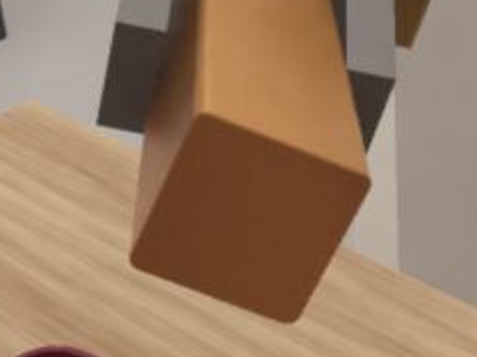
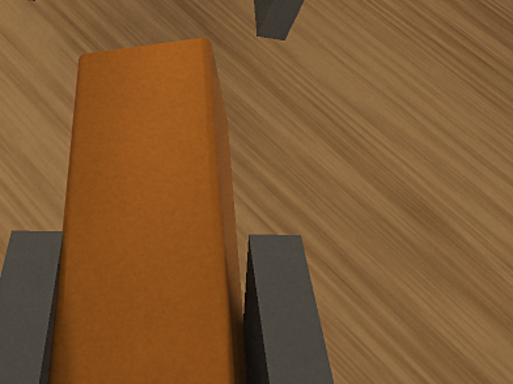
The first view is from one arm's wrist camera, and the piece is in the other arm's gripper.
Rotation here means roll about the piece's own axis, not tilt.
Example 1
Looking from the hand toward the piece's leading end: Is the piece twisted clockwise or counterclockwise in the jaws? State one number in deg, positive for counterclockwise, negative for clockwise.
11

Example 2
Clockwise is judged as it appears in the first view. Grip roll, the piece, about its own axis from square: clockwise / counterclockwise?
clockwise

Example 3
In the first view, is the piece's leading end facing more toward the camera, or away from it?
toward
